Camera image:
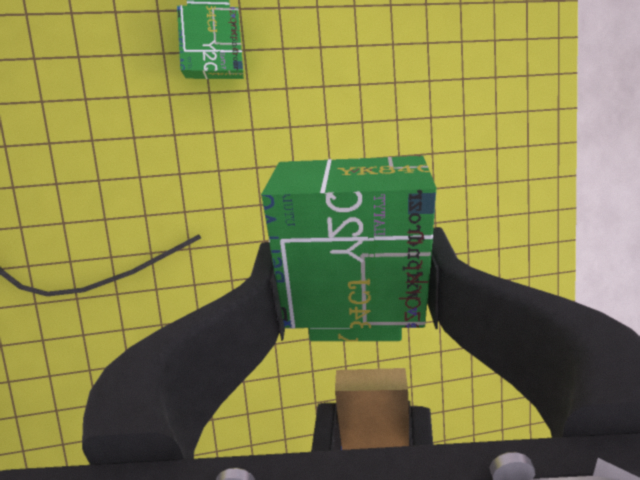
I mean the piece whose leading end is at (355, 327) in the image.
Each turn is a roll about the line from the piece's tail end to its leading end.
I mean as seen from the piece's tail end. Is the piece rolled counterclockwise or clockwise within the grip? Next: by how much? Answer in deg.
4 deg clockwise
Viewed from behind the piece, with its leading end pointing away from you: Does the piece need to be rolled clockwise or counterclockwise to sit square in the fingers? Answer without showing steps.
counterclockwise
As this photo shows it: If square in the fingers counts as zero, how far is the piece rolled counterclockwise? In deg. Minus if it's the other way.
-4
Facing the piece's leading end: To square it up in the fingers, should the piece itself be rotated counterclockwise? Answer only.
no
